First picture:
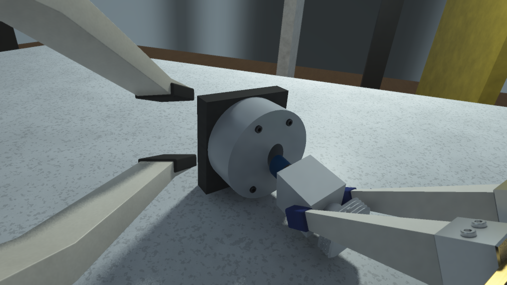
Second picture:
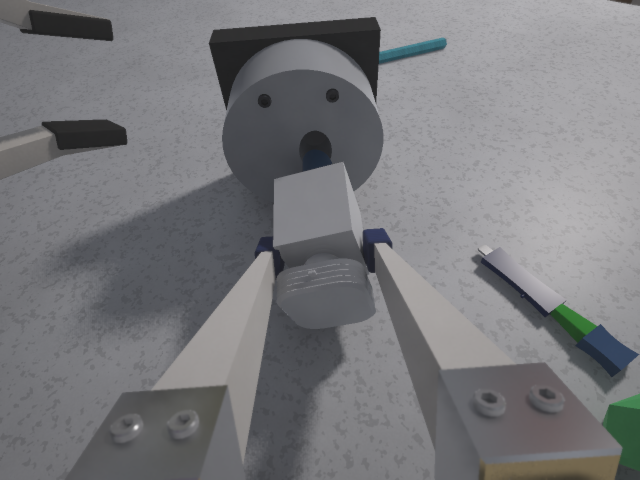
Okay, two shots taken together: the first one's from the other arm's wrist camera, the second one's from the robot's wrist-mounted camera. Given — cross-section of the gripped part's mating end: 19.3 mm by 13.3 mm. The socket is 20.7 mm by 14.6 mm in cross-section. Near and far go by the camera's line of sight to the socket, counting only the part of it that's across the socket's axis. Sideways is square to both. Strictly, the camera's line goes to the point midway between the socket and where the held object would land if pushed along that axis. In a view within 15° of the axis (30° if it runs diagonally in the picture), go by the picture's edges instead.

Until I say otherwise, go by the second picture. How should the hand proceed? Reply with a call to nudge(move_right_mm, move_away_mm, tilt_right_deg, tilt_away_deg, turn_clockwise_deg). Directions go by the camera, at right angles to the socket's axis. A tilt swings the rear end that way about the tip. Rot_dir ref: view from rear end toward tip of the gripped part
nudge(-0.4, -6.3, 0, -8, 14)
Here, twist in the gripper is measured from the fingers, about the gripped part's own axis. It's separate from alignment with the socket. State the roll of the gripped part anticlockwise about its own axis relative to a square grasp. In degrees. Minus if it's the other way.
13.7
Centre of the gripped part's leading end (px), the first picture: (276, 164)
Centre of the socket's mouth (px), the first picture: (275, 156)
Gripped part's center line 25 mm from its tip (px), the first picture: (298, 185)
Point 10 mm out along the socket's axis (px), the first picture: (284, 162)
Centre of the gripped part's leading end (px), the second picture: (317, 164)
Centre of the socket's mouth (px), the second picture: (315, 151)
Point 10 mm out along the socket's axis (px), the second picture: (316, 164)
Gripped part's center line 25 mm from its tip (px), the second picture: (320, 207)
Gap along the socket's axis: 1.3 mm
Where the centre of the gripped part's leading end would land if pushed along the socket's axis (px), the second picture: (317, 162)
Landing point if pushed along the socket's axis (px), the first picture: (275, 163)
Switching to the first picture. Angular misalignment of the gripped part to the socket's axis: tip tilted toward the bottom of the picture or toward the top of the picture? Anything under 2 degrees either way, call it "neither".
Up
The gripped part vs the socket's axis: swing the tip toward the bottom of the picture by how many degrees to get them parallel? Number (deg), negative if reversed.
5.8
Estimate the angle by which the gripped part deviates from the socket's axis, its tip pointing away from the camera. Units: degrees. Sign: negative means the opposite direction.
-4.7
